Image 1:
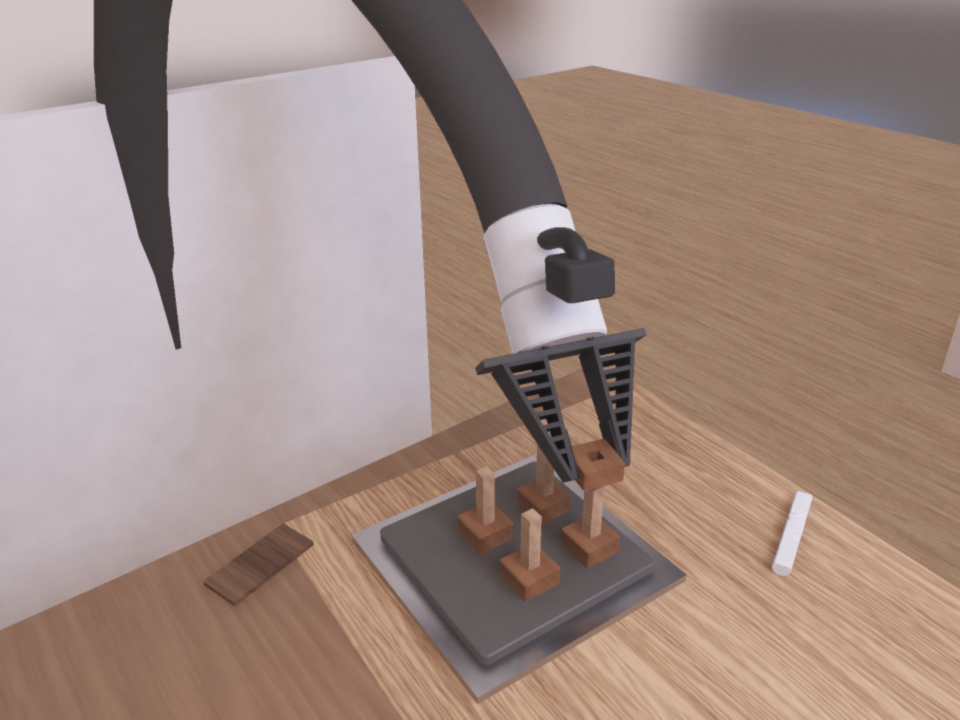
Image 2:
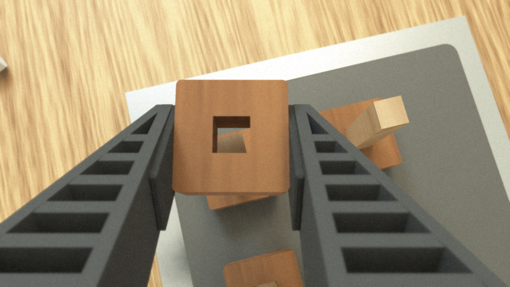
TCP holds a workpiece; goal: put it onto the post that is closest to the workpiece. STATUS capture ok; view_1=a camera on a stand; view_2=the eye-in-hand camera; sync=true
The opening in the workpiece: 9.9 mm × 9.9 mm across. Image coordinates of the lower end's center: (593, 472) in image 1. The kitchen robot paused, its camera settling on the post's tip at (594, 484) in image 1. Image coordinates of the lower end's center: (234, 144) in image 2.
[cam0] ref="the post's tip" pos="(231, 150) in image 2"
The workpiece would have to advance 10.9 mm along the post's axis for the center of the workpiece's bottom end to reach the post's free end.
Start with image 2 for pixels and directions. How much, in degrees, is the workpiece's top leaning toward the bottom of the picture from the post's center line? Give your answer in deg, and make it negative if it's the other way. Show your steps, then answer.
Lower end at (234, 144)
10 mm back along its center line: (232, 137)
If it were straight, that would be at (232, 137)
The difference has a component of 0.2 px toward the top of the picture
At about 3.58 px/mm, that's 0.2 / 3.58 = 0.1 mm
Its top leans asin(0.1 / 10) = 1° that way, so its lower end points toward the bottom of the picture
Answer: -1
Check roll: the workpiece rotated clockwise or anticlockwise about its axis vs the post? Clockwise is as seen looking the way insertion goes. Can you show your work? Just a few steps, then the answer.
Across its lower end, its midline runs from (183, 144) to (284, 144)
Matched to the post, that would run from (184, 156) to (283, 132)
So it's rolled about 14° clockwise
Answer: clockwise
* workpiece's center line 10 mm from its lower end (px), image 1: (594, 461)
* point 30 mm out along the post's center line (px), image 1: (597, 449)
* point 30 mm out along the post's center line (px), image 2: (224, 130)
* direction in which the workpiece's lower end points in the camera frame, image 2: [0.00, 0.18, 0.98]
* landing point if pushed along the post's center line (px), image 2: (235, 150)
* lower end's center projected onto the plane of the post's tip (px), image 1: (592, 485)
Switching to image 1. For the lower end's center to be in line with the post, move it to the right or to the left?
right
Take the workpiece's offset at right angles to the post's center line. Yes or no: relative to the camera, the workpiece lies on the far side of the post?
No
